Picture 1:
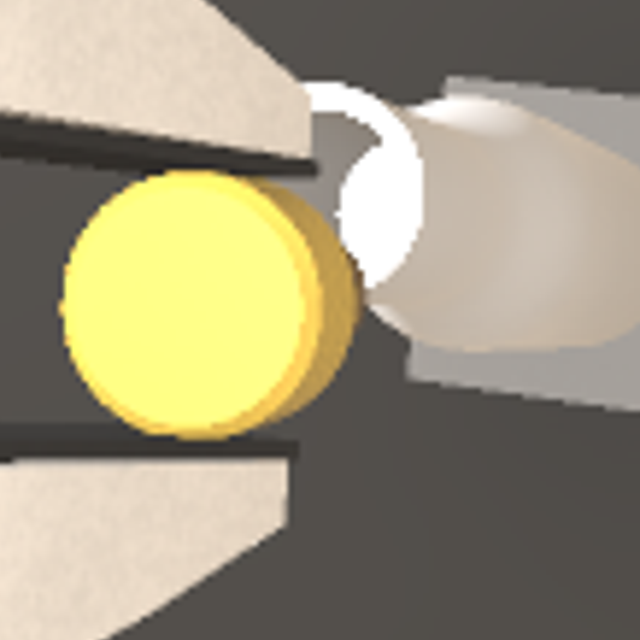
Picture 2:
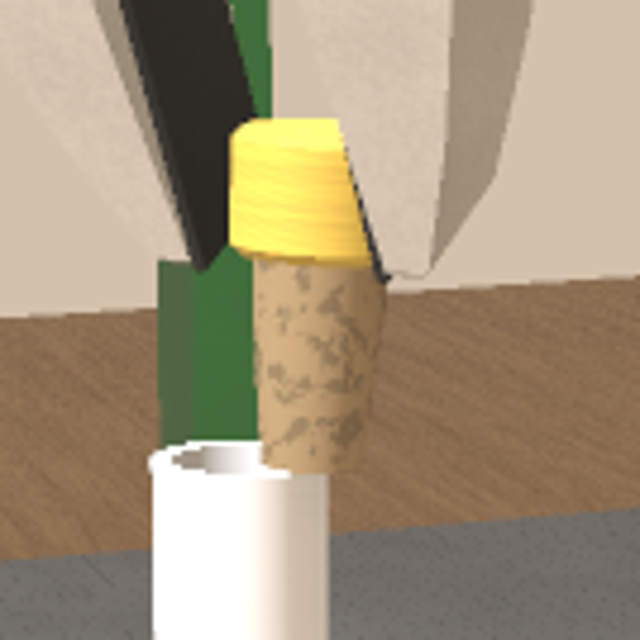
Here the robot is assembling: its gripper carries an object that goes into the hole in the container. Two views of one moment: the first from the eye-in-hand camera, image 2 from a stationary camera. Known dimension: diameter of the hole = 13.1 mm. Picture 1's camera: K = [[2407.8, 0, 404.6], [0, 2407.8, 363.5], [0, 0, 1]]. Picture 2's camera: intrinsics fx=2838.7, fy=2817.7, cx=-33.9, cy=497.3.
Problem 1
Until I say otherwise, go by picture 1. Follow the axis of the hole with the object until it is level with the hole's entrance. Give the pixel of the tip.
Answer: (308, 294)
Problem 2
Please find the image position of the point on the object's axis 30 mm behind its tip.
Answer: (193, 306)
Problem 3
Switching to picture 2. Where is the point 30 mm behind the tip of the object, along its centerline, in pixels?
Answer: (326, 146)
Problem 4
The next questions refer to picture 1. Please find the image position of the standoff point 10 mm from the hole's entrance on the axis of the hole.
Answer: (280, 185)
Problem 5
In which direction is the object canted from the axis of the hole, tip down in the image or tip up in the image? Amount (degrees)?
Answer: up, 2 deg
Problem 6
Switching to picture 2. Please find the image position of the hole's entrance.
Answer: (239, 458)
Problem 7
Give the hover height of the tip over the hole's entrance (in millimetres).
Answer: 0 mm
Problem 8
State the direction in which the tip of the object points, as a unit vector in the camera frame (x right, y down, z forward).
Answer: [-0.02, 0.97, 0.23]
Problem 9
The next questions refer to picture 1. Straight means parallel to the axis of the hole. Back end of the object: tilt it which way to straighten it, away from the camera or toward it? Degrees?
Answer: Away from the camera, 2°
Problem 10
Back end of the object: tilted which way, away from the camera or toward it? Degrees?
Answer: Toward the camera, 2°
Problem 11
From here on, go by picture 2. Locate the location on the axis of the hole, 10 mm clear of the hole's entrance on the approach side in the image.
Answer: (238, 356)
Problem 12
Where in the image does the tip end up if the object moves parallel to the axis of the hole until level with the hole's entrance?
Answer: (311, 467)
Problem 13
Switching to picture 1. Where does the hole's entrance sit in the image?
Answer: (317, 193)
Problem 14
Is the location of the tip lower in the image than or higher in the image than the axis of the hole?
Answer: lower
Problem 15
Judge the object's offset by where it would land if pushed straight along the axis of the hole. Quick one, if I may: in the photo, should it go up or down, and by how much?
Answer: Up, 8 mm
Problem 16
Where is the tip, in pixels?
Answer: (307, 294)
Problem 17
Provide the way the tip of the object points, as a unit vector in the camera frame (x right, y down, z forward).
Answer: [0.20, -0.05, 0.98]
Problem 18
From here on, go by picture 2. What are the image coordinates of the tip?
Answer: (311, 463)
